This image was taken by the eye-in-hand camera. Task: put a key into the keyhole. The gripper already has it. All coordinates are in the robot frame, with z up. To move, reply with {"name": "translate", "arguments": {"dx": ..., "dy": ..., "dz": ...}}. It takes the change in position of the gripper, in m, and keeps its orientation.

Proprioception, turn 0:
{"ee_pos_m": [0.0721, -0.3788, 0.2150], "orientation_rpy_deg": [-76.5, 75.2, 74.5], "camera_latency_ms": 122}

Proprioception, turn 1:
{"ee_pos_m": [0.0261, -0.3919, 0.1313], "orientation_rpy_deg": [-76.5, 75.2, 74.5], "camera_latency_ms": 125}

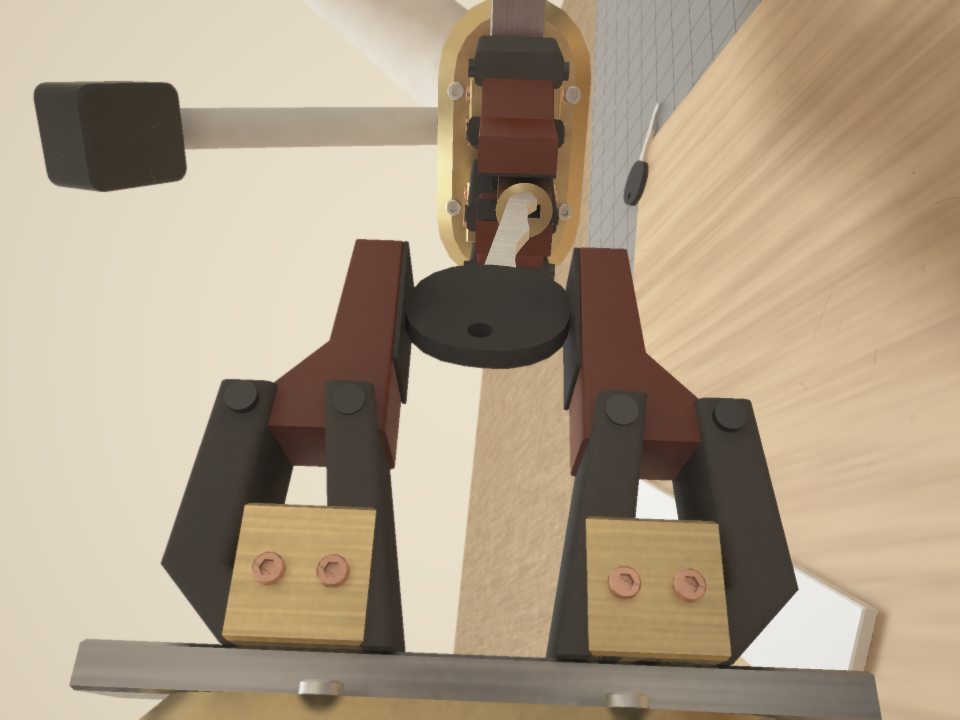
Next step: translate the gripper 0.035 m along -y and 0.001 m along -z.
{"name": "translate", "arguments": {"dx": 0.0000, "dy": -0.0350, "dz": -0.0010}}
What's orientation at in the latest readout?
[-76.5, 75.2, 74.5]
